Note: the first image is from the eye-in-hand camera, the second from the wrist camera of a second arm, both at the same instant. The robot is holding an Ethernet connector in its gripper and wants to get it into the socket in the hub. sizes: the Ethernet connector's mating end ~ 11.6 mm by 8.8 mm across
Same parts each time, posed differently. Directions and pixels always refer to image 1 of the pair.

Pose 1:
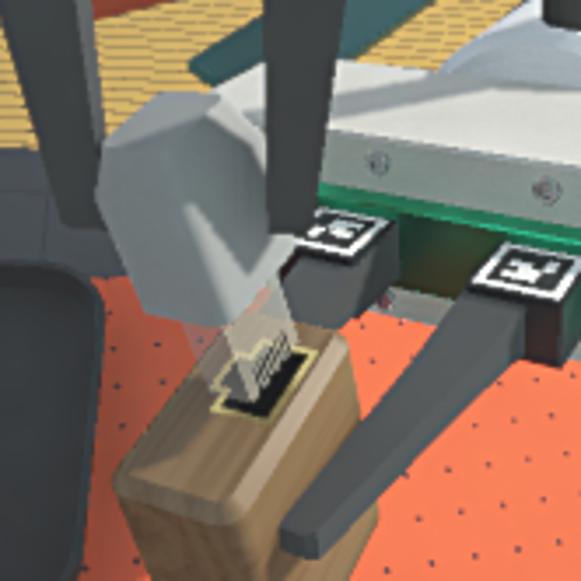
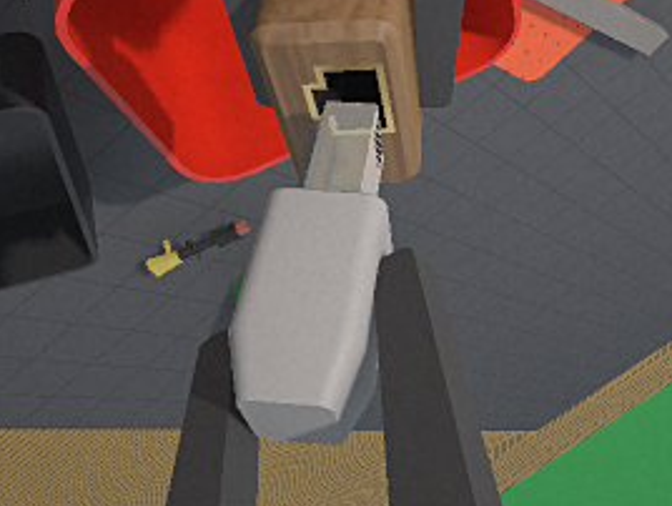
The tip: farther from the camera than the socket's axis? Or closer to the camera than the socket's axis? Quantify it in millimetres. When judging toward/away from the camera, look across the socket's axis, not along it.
1.2 mm closer
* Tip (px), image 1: (255, 367)
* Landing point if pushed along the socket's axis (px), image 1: (261, 388)

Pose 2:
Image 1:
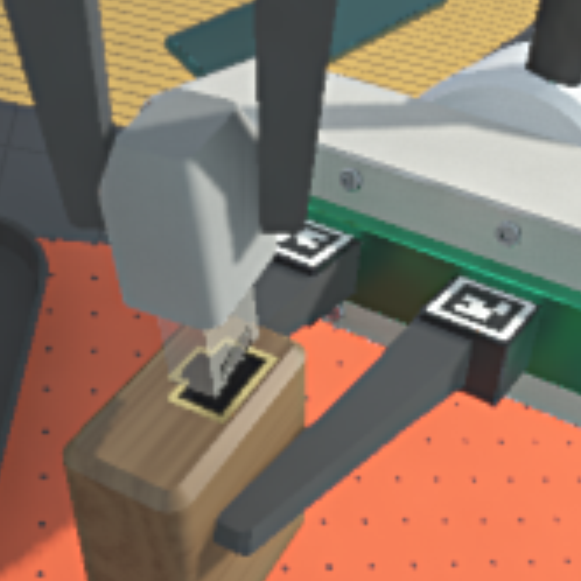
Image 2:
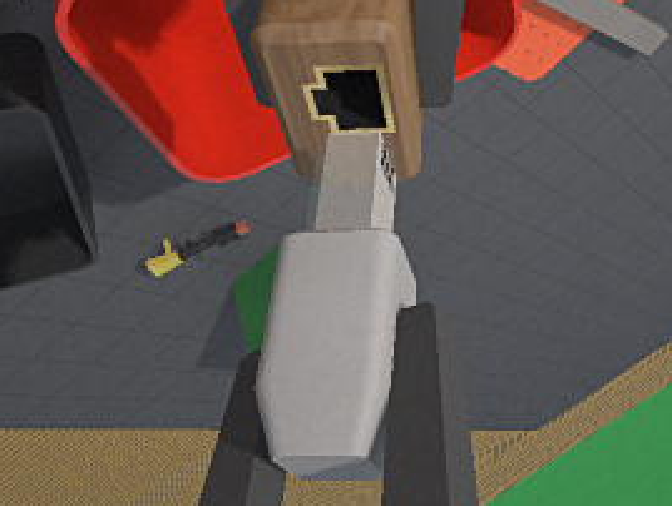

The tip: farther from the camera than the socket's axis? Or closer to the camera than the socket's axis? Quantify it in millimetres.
3.2 mm closer
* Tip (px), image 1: (215, 358)
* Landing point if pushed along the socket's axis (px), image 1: (218, 395)

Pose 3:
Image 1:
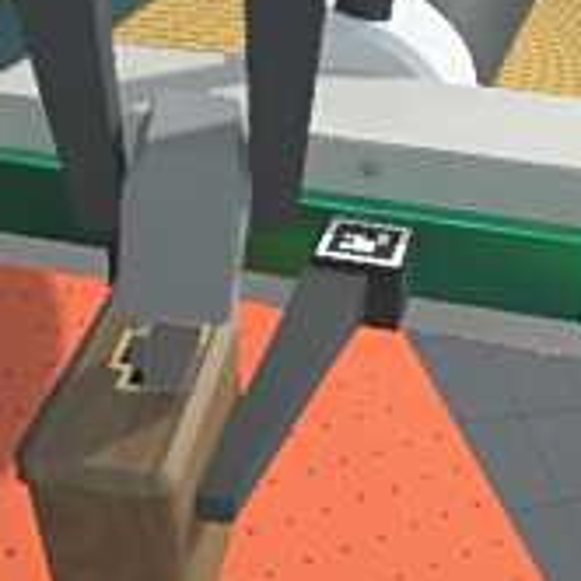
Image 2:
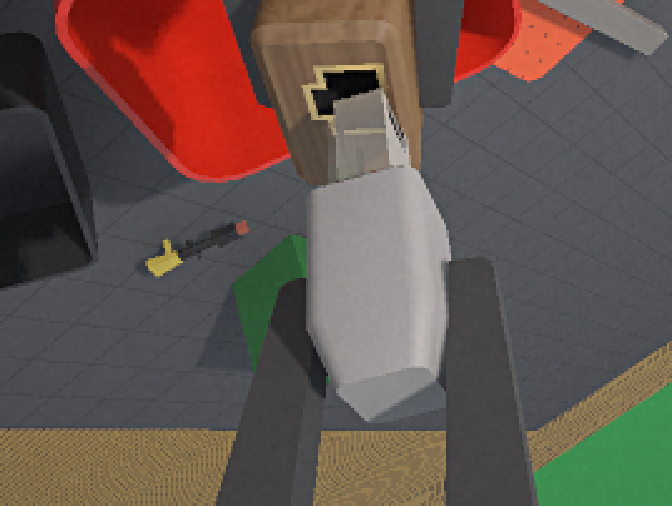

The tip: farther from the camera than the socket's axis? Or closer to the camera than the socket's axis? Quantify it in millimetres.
2.9 mm closer
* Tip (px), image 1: (174, 360)
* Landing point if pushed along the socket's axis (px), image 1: (175, 369)
